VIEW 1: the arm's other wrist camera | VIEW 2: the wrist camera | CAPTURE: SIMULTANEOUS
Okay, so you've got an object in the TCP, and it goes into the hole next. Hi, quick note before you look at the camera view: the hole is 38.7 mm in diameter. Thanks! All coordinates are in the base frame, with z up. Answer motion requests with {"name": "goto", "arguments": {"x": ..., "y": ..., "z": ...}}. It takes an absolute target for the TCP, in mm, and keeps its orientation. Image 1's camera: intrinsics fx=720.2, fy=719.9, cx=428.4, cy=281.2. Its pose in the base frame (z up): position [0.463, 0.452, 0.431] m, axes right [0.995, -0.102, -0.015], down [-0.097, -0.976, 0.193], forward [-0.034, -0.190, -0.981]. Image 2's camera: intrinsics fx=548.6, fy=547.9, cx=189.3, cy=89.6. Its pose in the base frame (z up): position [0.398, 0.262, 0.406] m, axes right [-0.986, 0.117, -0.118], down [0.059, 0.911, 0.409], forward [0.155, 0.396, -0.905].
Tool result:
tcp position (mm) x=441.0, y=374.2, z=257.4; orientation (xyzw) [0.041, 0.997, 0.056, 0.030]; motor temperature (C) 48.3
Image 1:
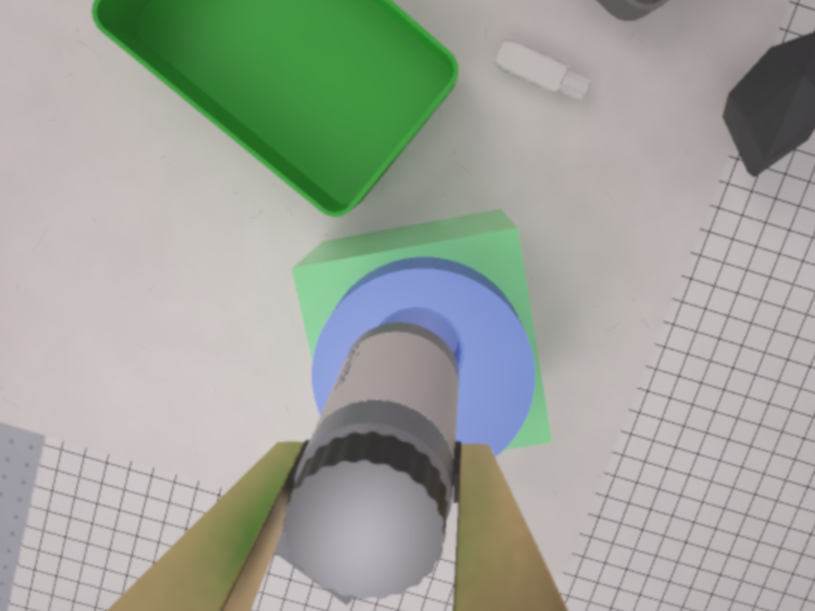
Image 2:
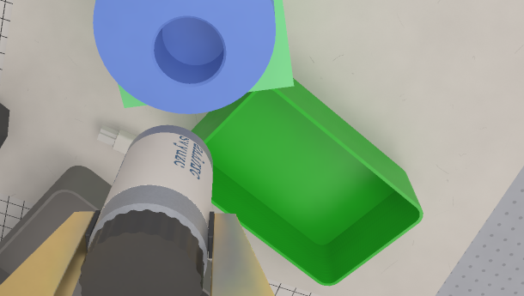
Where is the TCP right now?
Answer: x=441.0, y=374.2, z=257.4
